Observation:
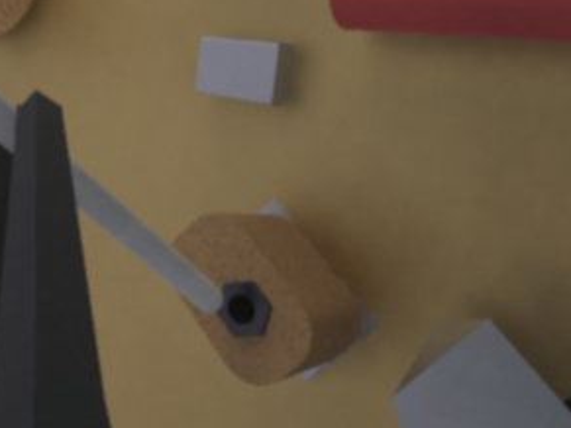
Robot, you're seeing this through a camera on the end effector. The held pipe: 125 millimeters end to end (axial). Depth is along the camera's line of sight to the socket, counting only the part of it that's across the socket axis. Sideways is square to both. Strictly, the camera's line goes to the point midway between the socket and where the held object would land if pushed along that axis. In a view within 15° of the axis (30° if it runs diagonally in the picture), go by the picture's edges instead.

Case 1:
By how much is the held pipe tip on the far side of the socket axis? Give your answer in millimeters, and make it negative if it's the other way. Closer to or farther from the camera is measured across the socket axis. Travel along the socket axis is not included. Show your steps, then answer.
Leading end at x=210, y=299, socket at x=241, y=309
Gap along the axis ≈ 11.3 mm
Pushed straight in, it lands at x=231, y=296
Its miss has a component of 5.9 px away from the camera
Scale that way ≈ 3.45 px/mm
Offset = 5.9 / 3.45 = 1.7 mm
=> 1.7

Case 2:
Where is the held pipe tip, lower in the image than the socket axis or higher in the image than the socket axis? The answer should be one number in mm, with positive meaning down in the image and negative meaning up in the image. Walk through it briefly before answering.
Leading end at x=210, y=299, socket at x=241, y=309
Gap along the axis ≈ 11.3 mm
Pushed straight in, it lands at x=231, y=296
Its miss has a component of 14.9 px up in the image
Scale that way ≈ 4.13 px/mm
Offset = 14.9 / 4.13 = 3.6 mm
=> -3.6

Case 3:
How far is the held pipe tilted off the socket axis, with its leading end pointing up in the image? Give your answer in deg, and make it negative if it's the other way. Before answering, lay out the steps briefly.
Leading end at x=210, y=299
50 mm back along its center line: x=99, y=204
If it were straight, that would be at x=88, y=319
The difference has a component of 111.3 px up in the image
At about 4.99 px/mm, that's 111.3 / 4.99 = 22.3 mm
Its back end leans asin(22.3 / 50) = 26° that way, so its leading end points down in the image
=> -26

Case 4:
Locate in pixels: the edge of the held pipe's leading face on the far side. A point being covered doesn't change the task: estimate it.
x=197, y=301

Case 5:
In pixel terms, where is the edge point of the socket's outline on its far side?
x=228, y=311

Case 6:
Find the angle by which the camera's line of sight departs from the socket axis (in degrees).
27°

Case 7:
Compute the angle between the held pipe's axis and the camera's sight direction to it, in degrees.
35°

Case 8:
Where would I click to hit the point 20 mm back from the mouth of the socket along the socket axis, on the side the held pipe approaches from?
x=202, y=316
